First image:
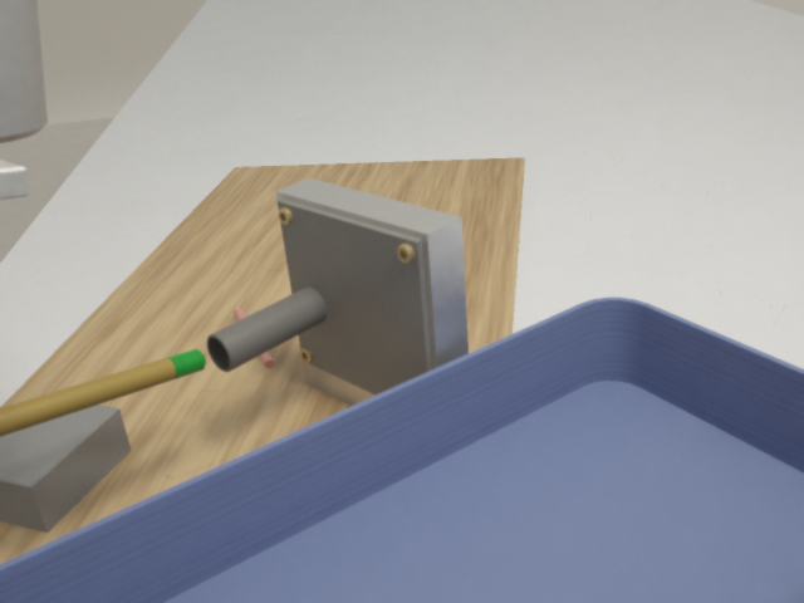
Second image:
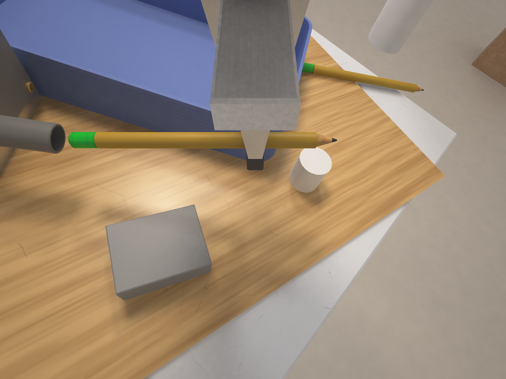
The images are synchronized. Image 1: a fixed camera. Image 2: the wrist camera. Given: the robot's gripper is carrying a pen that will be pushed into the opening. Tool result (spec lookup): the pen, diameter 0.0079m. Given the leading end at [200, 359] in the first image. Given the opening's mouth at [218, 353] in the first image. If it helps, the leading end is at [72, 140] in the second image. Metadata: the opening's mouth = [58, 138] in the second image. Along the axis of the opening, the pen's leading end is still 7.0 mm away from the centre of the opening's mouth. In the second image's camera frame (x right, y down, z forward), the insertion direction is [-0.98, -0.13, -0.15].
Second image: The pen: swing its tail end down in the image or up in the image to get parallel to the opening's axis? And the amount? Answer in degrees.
Down, 8°

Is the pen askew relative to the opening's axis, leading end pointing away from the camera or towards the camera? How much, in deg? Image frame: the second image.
Away, 8°

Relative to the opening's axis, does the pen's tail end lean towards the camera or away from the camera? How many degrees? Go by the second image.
Towards, 8°

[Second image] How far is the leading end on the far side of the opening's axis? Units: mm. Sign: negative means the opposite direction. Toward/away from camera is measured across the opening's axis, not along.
-1.2

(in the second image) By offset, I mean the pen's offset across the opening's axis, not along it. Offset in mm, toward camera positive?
1.2 mm
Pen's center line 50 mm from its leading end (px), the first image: [66, 401]
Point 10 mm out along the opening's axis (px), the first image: [195, 365]
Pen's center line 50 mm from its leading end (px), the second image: [173, 140]
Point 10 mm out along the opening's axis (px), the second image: [79, 141]
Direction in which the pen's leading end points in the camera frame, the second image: [-1.00, 0.00, 0.00]
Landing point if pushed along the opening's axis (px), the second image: [56, 138]
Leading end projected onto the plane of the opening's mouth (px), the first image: [217, 350]
